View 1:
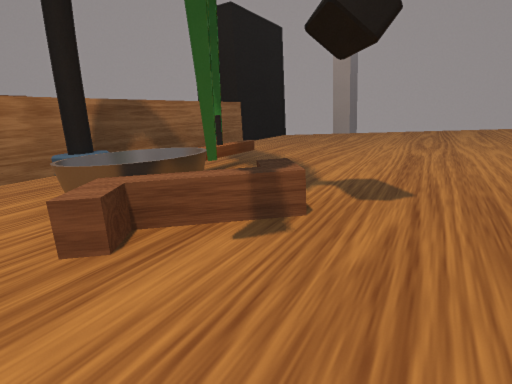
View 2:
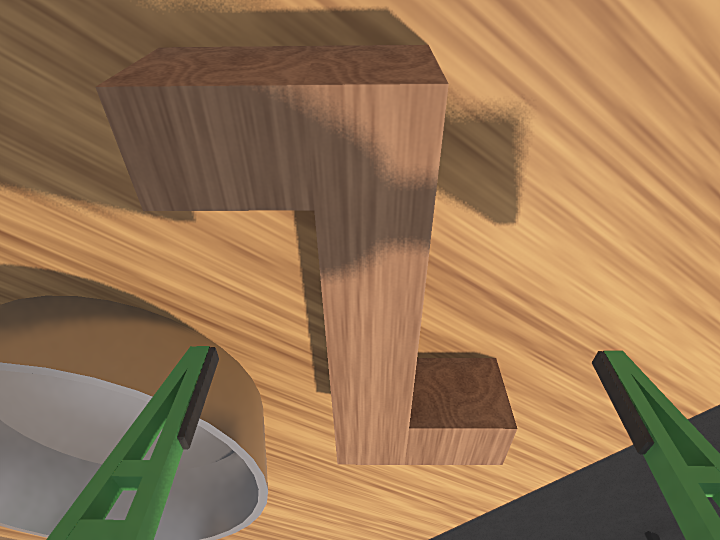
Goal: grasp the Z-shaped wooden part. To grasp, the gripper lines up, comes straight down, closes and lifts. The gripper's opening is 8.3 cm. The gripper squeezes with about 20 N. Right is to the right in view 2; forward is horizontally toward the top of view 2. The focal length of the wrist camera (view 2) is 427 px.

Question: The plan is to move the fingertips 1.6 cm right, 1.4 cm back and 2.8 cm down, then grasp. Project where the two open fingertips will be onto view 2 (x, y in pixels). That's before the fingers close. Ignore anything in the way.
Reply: (308, 309) and (593, 312)

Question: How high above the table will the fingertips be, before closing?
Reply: 1.6 cm

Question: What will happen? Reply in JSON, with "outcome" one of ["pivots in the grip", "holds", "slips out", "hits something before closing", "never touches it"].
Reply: {"outcome": "holds"}
